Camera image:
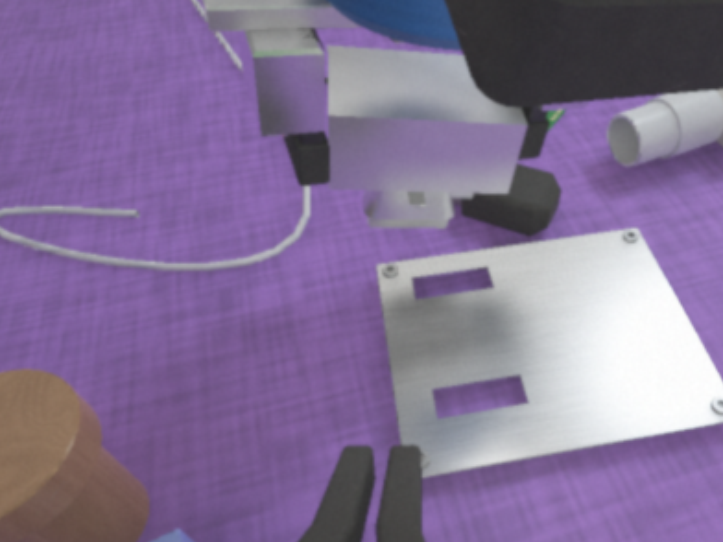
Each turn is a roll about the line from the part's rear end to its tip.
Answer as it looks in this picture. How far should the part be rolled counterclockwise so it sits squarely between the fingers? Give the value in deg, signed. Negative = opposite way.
13
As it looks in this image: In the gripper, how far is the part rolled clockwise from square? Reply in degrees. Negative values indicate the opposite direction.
13
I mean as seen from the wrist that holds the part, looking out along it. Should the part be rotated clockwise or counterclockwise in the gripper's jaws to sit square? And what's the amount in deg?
counterclockwise, 13°
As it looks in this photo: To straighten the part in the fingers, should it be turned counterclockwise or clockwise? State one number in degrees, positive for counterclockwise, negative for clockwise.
13
